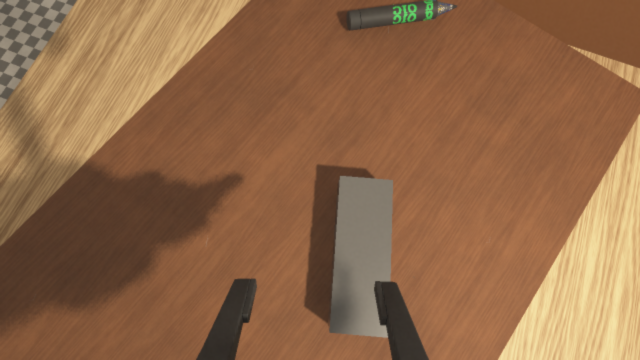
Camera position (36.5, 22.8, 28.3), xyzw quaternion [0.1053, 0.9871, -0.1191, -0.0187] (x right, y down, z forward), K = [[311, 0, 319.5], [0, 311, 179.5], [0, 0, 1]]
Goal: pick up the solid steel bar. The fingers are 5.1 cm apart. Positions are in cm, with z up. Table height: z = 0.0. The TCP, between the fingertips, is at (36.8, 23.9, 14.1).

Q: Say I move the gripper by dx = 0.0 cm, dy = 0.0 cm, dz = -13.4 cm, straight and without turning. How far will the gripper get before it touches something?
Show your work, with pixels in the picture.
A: Path of the gripper's tip: (315, 283) to (315, 270)
Height above the table: 14.1 cm to 0.8 cm
After 11.0 cm, a finger hits the solid steel bar at (350, 274).
Answer: About 11.0 cm

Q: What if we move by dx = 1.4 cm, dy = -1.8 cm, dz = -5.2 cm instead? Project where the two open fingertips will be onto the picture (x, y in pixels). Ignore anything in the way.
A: (245, 250) and (329, 251)

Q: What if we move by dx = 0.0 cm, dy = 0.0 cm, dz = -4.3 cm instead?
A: (270, 276) and (360, 277)

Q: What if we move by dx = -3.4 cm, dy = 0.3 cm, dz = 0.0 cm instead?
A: (333, 271) and (449, 274)

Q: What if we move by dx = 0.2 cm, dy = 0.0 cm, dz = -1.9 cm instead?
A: (259, 280) and (362, 282)

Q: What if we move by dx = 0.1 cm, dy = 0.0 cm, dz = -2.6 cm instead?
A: (264, 278) and (363, 280)

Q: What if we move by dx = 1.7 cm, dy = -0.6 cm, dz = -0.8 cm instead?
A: (220, 276) and (331, 279)

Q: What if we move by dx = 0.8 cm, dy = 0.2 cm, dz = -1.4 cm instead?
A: (246, 287) and (354, 289)

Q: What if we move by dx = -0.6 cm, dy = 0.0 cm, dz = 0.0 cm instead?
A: (271, 278) and (388, 281)
